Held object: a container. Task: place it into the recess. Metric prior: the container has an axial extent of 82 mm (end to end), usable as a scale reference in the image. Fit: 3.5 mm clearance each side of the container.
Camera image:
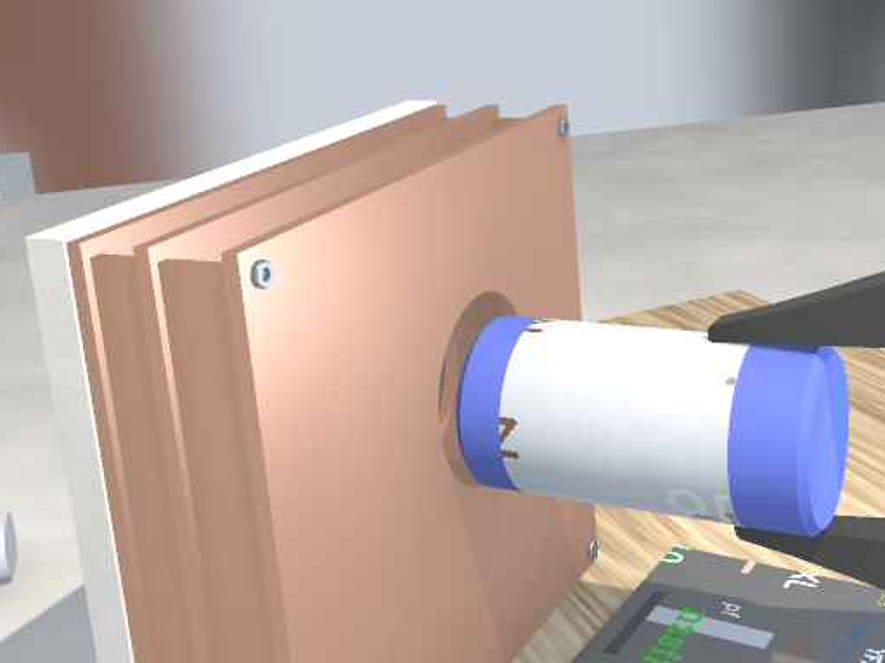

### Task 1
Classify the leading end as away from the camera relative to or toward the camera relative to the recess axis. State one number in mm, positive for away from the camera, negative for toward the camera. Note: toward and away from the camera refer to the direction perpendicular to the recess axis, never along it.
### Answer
-2.7
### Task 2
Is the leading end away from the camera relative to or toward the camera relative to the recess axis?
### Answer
Toward
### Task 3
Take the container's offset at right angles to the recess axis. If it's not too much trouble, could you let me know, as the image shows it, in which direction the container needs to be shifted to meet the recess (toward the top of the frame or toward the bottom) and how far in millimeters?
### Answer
Toward the top of the frame, 2.6 mm
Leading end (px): (492, 399)
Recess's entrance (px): (485, 388)
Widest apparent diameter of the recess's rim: 196 px
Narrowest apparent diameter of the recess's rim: 87 px
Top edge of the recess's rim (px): (496, 292)
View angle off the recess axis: 63.5 degrees
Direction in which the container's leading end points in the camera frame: [-0.87, -0.04, 0.49]
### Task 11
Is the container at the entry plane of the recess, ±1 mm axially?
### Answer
No
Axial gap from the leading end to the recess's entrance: 3.6 mm
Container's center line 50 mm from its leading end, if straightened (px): (686, 423)
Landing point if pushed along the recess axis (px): (479, 398)
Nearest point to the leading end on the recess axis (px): (498, 390)
